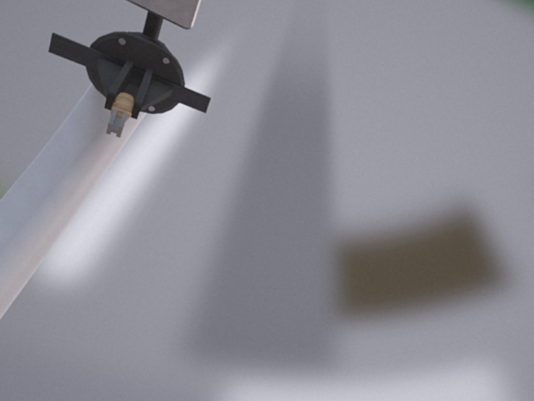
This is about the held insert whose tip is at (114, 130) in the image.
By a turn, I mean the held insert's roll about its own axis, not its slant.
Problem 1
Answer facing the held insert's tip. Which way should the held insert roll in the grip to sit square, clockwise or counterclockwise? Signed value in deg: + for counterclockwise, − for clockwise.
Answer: 0.0
